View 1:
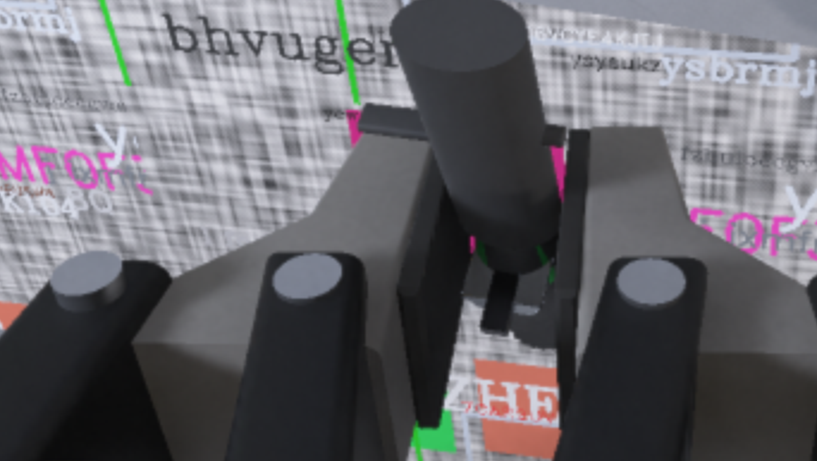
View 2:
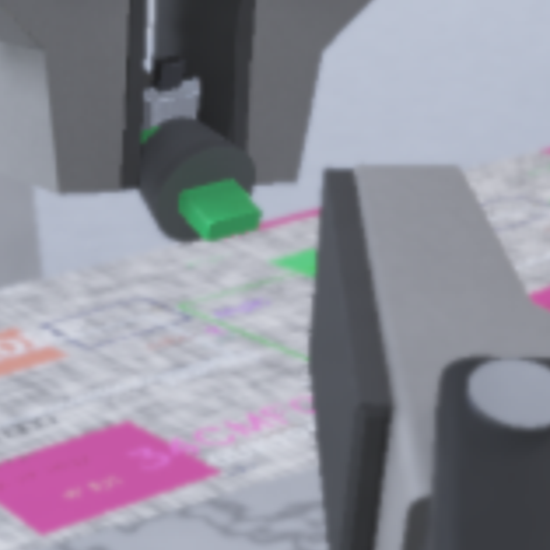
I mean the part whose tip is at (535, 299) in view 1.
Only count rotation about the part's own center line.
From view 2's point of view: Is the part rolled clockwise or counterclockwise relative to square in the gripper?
Counterclockwise
